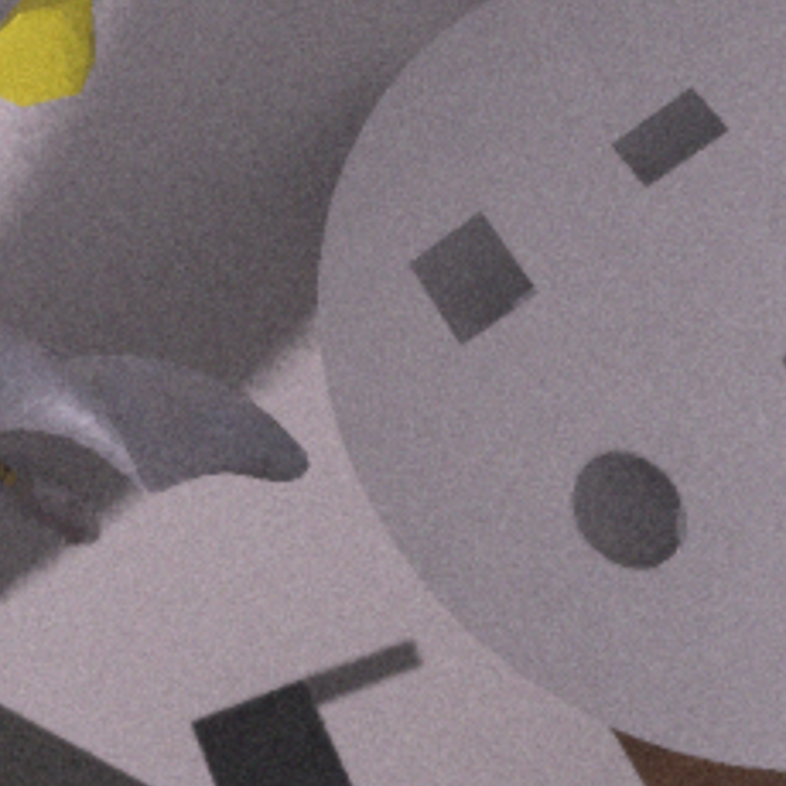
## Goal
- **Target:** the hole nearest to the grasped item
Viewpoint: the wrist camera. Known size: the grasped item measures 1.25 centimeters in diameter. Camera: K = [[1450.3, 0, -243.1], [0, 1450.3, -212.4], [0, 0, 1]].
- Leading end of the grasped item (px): (256, 449)
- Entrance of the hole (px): (625, 509)
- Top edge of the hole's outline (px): (627, 453)
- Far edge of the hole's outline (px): (571, 496)
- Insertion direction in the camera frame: [0.78, 0.37, 0.51]
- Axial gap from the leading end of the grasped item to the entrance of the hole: 88.3 mm
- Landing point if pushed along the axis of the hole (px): (648, 542)

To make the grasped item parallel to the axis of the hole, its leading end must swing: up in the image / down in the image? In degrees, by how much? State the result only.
0.0°

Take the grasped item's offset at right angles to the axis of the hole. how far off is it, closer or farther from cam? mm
closer, 3.0 mm

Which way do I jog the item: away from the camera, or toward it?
away
